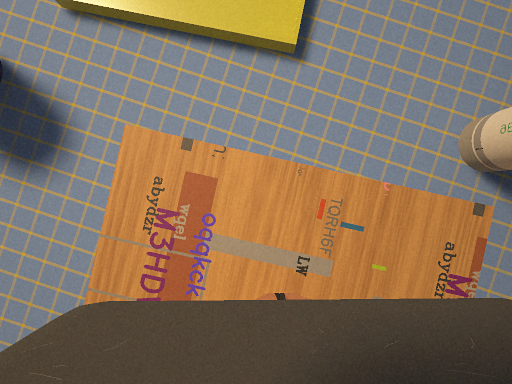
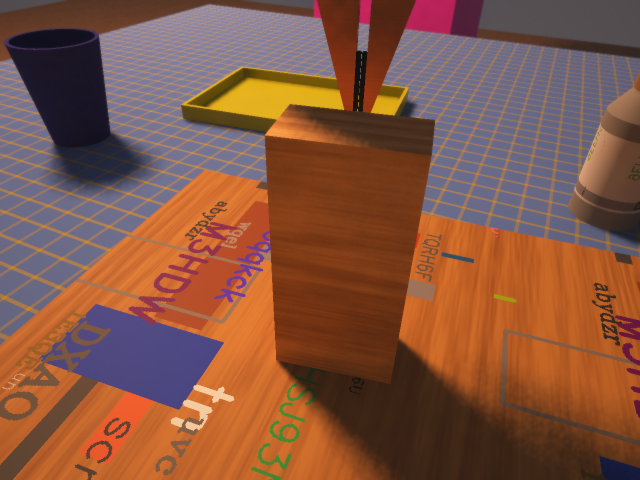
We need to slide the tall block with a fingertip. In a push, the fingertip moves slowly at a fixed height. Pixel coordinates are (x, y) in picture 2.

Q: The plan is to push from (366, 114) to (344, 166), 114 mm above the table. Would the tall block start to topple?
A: Yes
